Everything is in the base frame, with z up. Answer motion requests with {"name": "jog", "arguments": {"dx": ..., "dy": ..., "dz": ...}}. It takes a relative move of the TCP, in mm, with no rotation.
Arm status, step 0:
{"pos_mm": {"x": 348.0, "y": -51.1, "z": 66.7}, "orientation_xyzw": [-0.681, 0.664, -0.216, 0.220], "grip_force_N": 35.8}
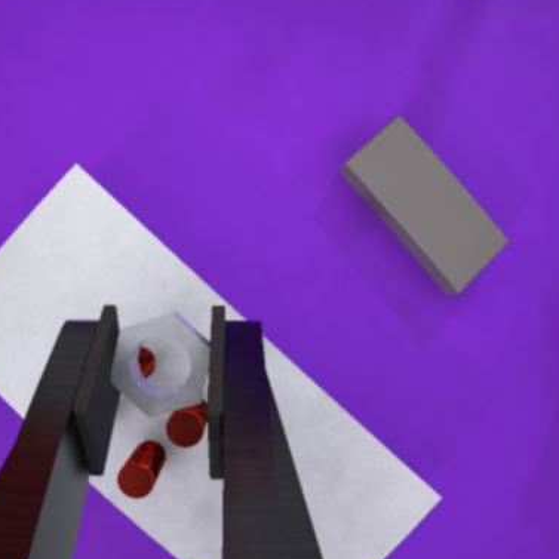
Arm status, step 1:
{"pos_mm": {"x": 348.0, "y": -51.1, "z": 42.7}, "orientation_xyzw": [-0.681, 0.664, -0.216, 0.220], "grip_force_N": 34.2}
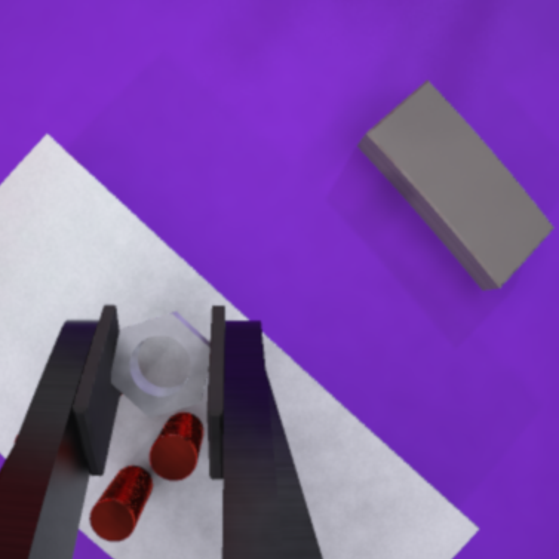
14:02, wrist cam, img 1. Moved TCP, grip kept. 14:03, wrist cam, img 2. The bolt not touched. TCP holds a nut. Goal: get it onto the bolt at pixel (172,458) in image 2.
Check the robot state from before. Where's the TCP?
{"x": 348.0, "y": -51.1, "z": 42.7}
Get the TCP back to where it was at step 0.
{"name": "jog", "arguments": {"dx": 0.0, "dy": 0.0, "dz": 24.0}}
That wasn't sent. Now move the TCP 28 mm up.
{"name": "jog", "arguments": {"dx": 0.0, "dy": 0.0, "dz": 28.0}}
